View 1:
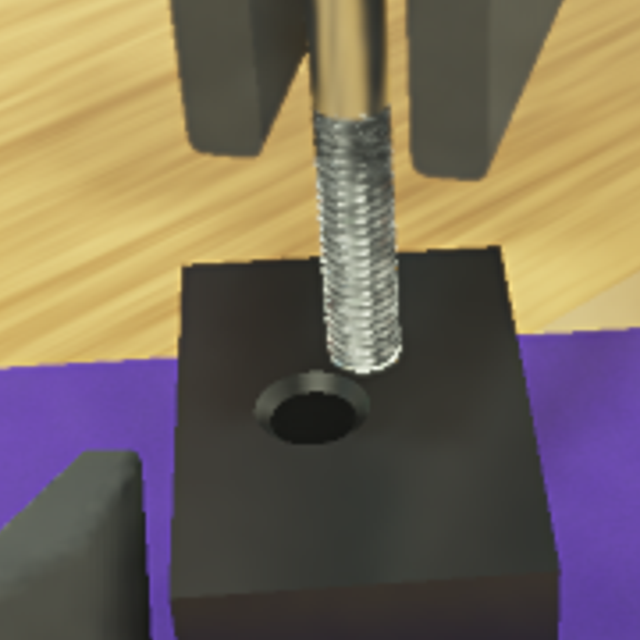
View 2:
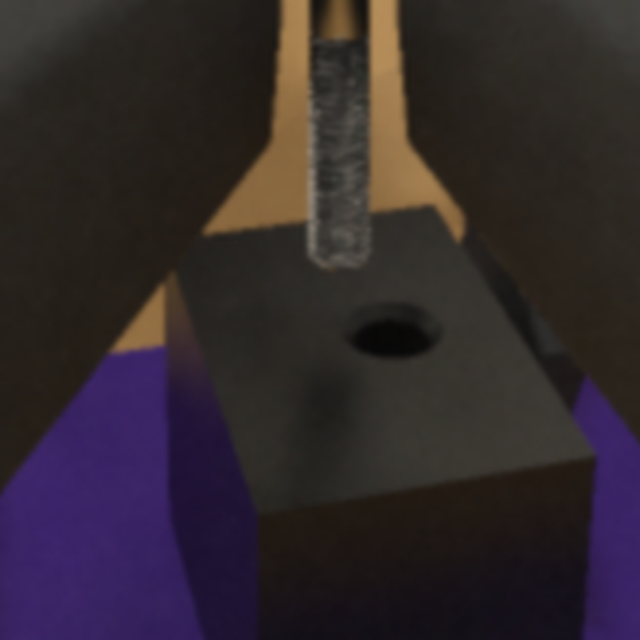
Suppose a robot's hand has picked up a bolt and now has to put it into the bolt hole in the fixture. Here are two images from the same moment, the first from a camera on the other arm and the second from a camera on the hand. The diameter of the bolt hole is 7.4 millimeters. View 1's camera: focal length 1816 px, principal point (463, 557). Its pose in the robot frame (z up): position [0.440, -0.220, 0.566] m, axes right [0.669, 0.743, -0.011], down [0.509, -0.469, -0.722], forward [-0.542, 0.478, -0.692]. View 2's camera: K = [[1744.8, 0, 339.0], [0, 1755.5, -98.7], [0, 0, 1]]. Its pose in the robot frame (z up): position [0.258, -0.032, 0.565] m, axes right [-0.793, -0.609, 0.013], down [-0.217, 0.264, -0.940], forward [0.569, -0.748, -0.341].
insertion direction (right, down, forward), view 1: [0.01, 0.72, 0.69]

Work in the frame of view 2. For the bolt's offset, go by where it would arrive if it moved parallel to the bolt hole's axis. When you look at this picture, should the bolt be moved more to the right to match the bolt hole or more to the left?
right

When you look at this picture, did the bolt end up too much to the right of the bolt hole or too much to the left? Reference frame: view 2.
left
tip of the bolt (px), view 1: (364, 351)

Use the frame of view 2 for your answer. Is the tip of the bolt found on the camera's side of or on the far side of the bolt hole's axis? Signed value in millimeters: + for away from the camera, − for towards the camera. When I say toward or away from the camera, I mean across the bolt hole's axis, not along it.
1.0
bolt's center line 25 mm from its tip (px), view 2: (339, 10)
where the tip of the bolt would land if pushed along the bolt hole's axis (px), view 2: (338, 322)
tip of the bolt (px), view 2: (339, 254)
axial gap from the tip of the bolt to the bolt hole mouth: 7.5 mm
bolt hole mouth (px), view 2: (391, 329)

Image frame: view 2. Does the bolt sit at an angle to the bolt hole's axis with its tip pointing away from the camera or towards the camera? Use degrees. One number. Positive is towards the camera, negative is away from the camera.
1
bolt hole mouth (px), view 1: (312, 407)
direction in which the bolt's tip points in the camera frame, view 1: [0.00, 0.70, 0.71]

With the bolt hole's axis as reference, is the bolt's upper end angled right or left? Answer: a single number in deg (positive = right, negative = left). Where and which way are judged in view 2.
-1

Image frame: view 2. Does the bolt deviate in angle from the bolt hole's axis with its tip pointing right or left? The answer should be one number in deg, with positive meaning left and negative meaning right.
-1
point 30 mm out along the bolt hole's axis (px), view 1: (284, 91)
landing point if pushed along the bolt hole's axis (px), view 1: (368, 422)
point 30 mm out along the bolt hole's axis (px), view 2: (399, 44)
